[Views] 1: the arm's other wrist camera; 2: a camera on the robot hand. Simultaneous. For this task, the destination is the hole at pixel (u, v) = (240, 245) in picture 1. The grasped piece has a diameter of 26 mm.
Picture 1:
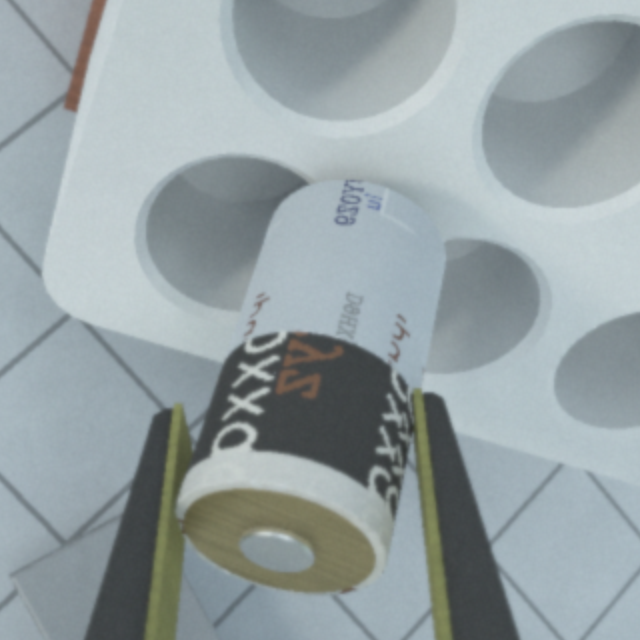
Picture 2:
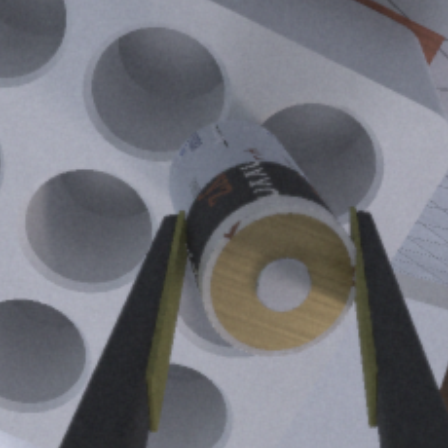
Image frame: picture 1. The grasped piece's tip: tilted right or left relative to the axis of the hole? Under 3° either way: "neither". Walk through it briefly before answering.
Tip at x=356, y=249
50 mm back along its center line: x=278, y=544
If it were straight, that would be at x=381, y=522
The difference has a component of 103.0 px left
At about 8.64 px/mm, that's 103.0 / 8.64 = 11.9 mm
Its back end leans asin(11.9 / 50) = 14° that way, so its tip points right
So: Right
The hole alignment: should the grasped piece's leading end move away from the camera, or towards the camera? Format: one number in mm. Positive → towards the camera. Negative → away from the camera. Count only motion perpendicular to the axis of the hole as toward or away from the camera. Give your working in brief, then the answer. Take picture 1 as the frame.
Picture 1: tip at x=356, y=249, hole at x=240, y=245
Picture 2: tip at x=229, y=178, hole at x=311, y=167
Let g be the gap along the axis, d the offset away from picture 1's camera, and s the offset to the right in picture 1
s ≈ 17.1 mm
In picture 1 it looks -0.2 mm out along the axis: 0.6 g + 0.8 d - 0.07 s = -0.2
In picture 2 it looks 2.2 mm out along the axis: 0.43 g - 0.9 d - 0.06 s = 2.2
Solving: g = 3.9 mm, d = -1.7 mm
So: -1.7
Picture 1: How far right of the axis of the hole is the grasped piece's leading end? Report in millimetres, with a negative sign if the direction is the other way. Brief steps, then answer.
Tip at x=356, y=249, hole at x=240, y=245
Gap along the axis ≈ 3.9 mm
Pushed straight in, it lands at x=355, y=232
Its miss has a component of 115.2 px right
Scale that way ≈ 6.75 px/mm
Offset = 115.2 / 6.75 = 17.1 mm
So: +17.1
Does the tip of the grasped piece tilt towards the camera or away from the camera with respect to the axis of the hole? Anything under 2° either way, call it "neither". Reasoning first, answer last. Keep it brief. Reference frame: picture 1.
If it were straight, the grasped piece would be seen about 37° from end-on
It's seen about 45° from end-on
Its back end leans 45 - 37 = 8° away from the camera, so its tip points towards the camera
So: Towards
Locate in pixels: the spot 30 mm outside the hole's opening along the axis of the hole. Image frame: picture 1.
x=236, y=388
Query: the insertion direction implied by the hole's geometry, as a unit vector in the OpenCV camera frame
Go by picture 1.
[-0.02, -0.75, 0.66]
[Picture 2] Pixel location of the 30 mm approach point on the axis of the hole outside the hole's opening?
x=312, y=238
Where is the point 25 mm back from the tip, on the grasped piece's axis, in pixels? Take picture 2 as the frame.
x=252, y=223
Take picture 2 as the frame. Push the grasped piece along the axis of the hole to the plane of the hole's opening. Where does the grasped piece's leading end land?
x=231, y=170
